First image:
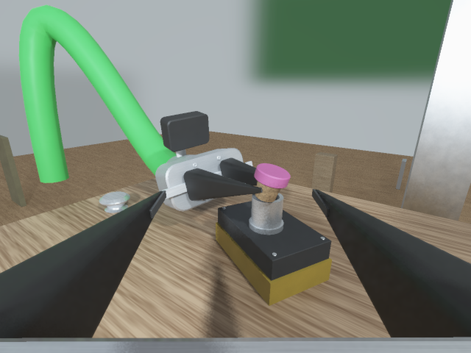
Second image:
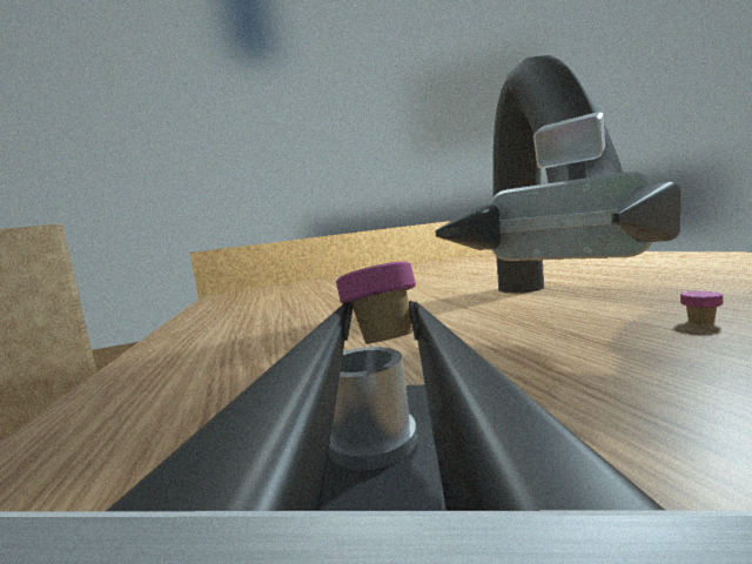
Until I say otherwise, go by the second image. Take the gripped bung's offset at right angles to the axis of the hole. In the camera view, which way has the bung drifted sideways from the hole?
To the right
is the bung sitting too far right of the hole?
yes
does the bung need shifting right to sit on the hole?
no
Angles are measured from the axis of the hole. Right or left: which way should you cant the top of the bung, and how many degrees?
Right, 6 degrees
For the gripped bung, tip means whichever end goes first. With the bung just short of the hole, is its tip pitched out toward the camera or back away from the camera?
Out toward the camera
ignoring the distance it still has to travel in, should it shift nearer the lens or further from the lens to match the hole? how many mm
nearer the lens, 7.0 mm
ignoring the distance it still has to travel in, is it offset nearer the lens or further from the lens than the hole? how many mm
further from the lens, 7.0 mm
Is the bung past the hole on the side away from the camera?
Yes
